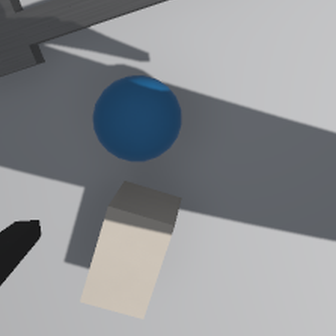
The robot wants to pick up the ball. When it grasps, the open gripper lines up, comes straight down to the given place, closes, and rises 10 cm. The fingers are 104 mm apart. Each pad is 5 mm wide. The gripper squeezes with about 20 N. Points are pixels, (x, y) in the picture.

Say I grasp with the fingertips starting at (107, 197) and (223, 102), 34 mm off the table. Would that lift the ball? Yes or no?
No
